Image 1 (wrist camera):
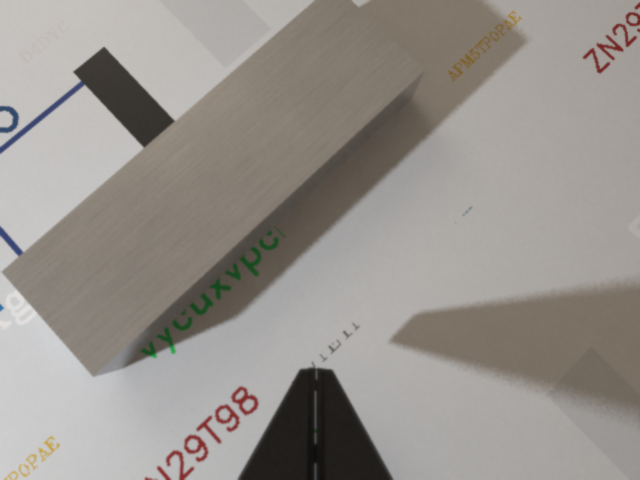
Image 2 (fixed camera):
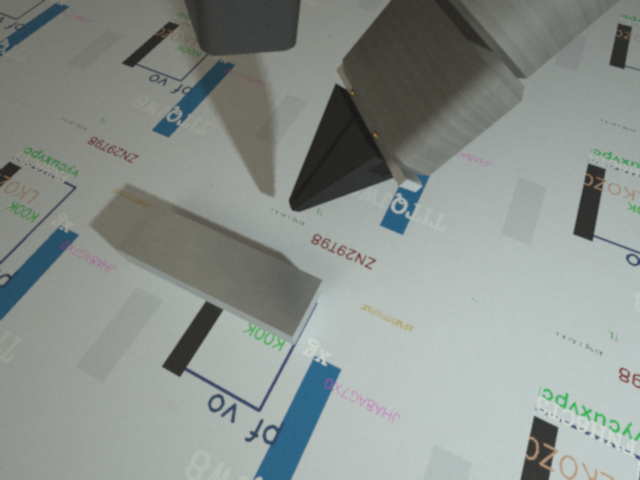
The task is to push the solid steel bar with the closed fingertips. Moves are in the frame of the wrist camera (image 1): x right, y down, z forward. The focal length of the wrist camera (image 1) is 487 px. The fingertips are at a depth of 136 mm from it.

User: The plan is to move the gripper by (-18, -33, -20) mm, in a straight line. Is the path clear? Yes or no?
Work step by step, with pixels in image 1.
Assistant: Path of the gripper's tip: (316, 375) to (239, 261)
Height above the table: 16 mm to 40 mm
Nothing is in the way.
Answer: Yes

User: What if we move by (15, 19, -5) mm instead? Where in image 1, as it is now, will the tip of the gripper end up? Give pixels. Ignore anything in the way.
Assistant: (369, 450)

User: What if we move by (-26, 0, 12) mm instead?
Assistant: (229, 364)

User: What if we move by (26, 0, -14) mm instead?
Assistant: (419, 390)
